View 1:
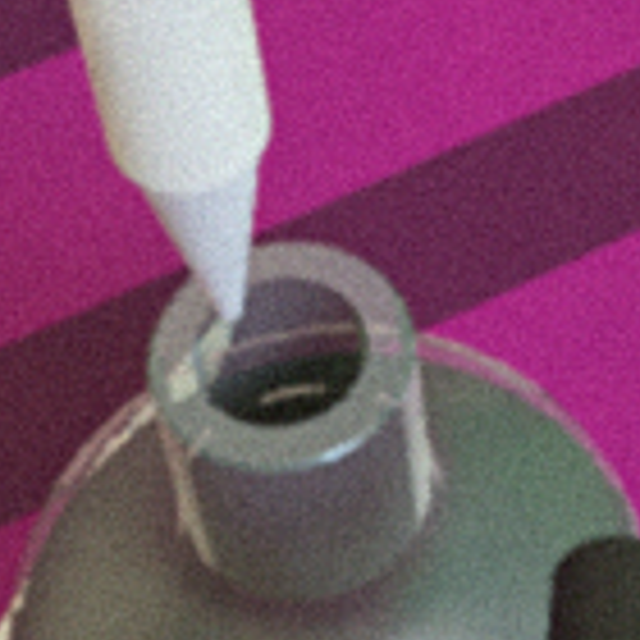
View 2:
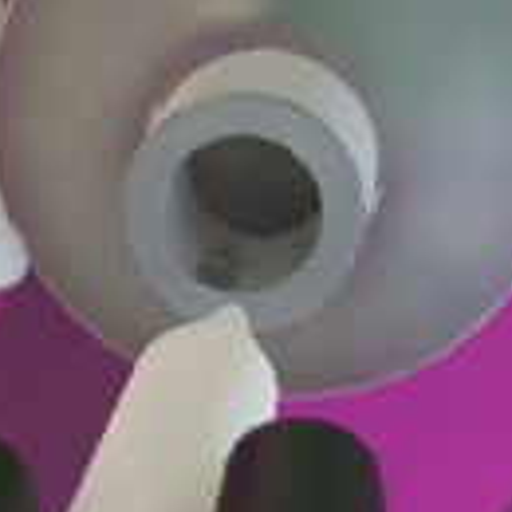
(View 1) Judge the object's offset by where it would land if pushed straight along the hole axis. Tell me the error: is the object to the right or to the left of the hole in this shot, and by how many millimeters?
To the left, 2.9 millimeters
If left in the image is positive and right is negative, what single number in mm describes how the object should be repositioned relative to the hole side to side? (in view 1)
-2.9 mm
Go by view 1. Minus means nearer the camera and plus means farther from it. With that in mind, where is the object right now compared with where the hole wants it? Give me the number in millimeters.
-3.9 mm
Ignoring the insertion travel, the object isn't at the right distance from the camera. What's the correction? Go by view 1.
Move it farther from the camera.
